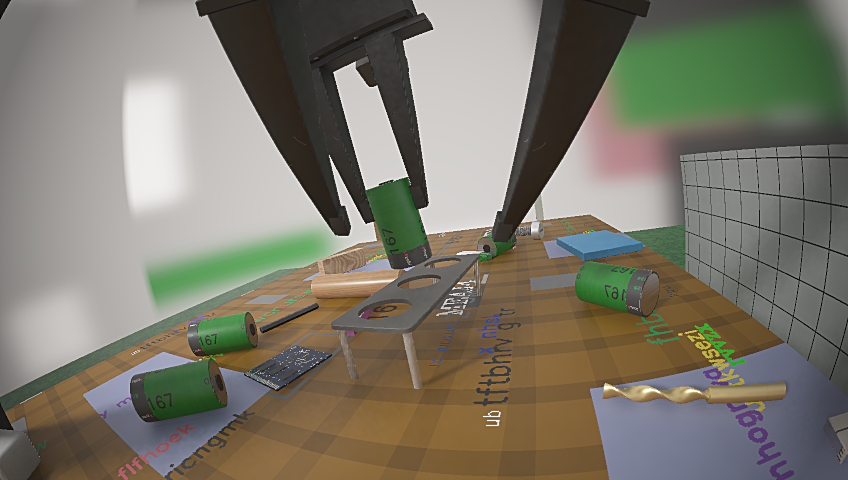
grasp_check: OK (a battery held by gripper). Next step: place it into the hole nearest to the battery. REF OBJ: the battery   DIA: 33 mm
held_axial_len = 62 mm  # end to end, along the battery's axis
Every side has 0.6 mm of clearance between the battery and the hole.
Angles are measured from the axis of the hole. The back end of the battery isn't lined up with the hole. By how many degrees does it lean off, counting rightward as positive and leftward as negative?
-8°
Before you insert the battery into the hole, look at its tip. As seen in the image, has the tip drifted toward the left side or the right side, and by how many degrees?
The right side, 8 degrees
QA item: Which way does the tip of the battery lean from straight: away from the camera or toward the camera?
The tip leans 3° away from the camera.
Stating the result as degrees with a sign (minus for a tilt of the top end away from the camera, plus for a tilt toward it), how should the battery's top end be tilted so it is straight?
-3°
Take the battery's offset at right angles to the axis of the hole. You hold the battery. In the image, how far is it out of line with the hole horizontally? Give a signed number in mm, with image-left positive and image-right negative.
+2.8 mm
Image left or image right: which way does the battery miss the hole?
Image left
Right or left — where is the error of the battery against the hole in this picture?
Left
